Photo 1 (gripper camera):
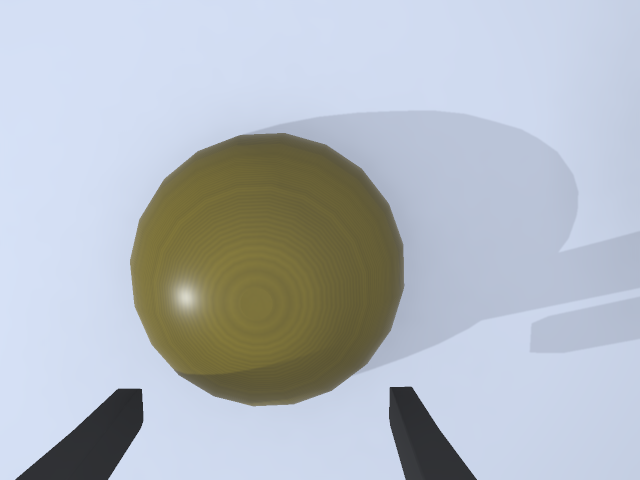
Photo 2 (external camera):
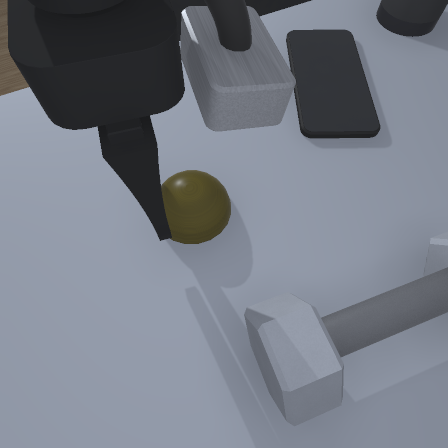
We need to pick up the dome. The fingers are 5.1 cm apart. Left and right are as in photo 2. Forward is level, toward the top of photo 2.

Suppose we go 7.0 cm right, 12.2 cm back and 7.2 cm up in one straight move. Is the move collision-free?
Yes.
